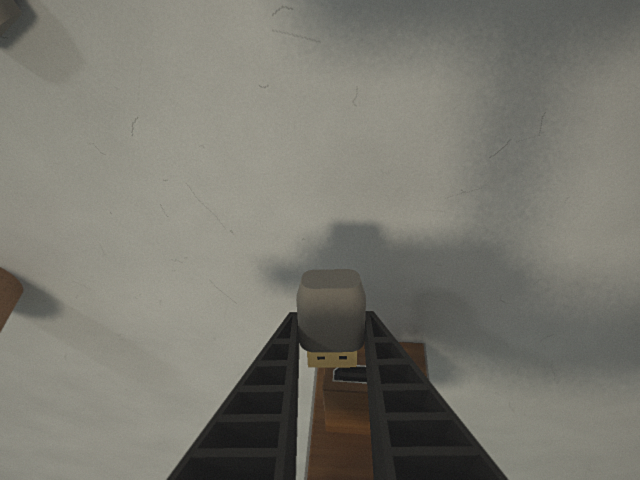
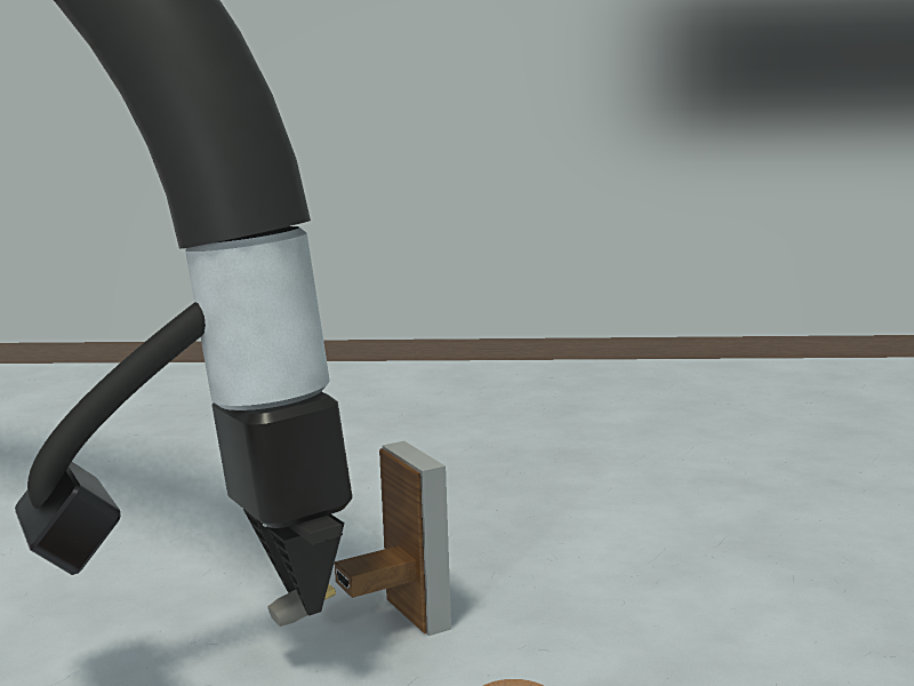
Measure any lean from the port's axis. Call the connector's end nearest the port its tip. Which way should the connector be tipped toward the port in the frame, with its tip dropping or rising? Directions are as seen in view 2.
dropping

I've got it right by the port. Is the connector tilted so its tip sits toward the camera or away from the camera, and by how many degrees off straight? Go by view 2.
Tip toward the camera, 5.5°

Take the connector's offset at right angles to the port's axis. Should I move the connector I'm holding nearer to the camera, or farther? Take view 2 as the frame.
I should move it farther.

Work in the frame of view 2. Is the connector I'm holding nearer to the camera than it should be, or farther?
It's nearer than it should be.

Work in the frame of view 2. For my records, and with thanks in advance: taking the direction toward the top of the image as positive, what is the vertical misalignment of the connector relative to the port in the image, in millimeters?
-2.3 mm

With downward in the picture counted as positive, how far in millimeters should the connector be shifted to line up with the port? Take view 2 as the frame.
-2.3 mm

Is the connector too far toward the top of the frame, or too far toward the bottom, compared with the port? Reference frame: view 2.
Too far toward the bottom
